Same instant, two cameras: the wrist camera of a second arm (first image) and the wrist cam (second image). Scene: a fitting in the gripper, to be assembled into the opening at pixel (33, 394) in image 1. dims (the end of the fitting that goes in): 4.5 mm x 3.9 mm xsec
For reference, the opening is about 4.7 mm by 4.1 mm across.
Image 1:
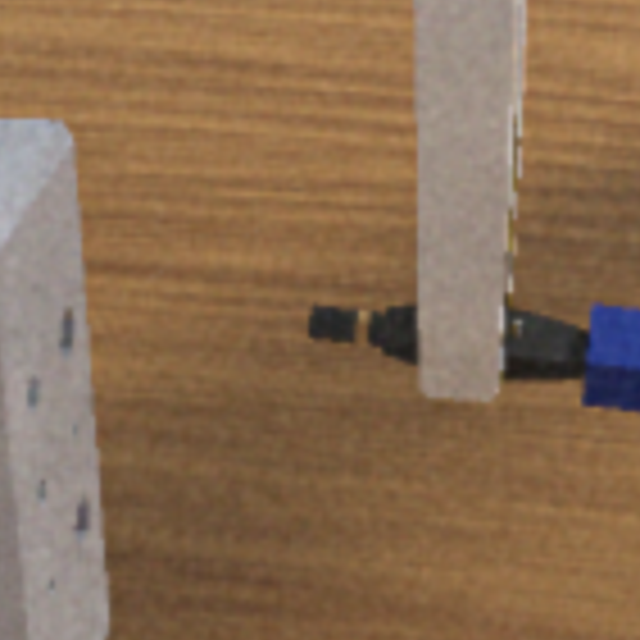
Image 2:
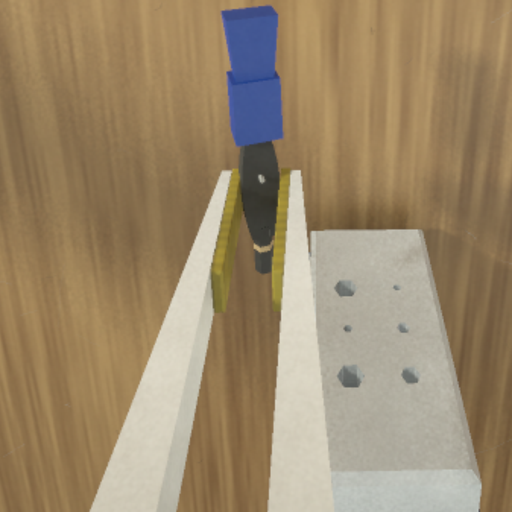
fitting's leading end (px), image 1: (310, 321)
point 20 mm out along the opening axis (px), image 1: (209, 408)
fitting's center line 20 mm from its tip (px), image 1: (470, 340)
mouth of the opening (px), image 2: (410, 375)
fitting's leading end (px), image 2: (264, 268)
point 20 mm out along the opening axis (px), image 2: (414, 308)
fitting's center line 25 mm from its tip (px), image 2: (259, 172)
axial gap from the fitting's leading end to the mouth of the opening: 25.3 mm
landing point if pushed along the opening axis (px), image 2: (268, 350)
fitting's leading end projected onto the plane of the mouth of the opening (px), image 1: (113, 307)
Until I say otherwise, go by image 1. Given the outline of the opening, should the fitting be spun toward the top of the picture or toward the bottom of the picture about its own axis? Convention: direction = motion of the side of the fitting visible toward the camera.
up
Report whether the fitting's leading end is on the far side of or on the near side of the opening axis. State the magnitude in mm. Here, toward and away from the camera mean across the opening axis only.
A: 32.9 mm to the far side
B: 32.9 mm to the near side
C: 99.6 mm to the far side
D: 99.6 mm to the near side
A
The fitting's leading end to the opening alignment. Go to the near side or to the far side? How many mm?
32.9 mm to the near side
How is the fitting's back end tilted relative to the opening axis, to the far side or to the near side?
far side
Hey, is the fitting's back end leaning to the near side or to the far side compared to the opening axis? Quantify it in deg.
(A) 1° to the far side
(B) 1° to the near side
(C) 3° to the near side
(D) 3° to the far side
D
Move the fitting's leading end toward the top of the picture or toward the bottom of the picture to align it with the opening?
down
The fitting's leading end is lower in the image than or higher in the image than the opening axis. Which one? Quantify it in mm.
10.9 mm higher
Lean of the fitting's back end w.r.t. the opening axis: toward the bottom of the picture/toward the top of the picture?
down
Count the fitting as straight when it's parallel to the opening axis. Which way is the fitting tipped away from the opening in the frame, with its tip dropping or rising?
rising
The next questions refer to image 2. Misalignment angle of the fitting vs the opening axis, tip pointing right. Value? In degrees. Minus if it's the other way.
+1
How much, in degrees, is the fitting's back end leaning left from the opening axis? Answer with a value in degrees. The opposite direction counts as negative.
+1
